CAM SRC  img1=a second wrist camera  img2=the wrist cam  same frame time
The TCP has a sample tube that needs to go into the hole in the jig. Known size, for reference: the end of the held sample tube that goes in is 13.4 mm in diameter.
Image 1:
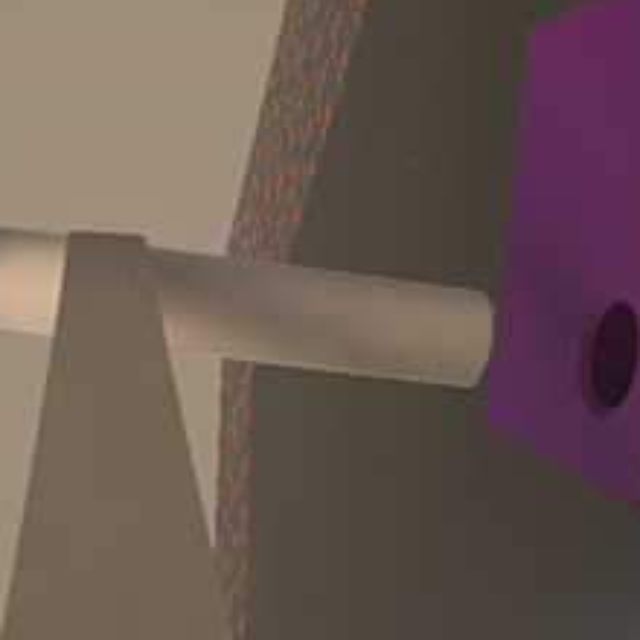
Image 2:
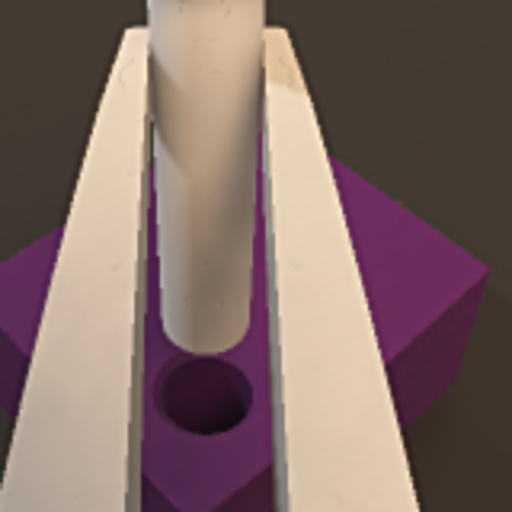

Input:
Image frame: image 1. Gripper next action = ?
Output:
It's lined up and straight, so push it straight in.
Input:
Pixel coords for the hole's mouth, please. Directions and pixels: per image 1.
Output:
(607, 353)
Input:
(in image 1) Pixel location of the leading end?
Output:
(479, 339)
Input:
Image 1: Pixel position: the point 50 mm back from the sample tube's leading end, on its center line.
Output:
(125, 293)
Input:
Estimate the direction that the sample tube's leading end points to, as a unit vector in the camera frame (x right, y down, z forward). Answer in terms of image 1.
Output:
[0.99, 0.13, 0.01]
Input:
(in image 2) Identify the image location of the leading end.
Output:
(205, 322)
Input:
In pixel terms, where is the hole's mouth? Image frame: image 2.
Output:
(207, 391)
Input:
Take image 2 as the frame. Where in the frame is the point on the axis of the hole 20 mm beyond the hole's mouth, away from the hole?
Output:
(206, 323)
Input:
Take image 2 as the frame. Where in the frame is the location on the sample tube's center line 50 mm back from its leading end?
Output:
(206, 84)
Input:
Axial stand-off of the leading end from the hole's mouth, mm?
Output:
20.9 mm
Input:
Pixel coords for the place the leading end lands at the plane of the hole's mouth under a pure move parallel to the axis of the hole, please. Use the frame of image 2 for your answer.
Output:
(206, 392)
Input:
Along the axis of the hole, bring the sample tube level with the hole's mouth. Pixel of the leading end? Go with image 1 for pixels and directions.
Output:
(607, 355)
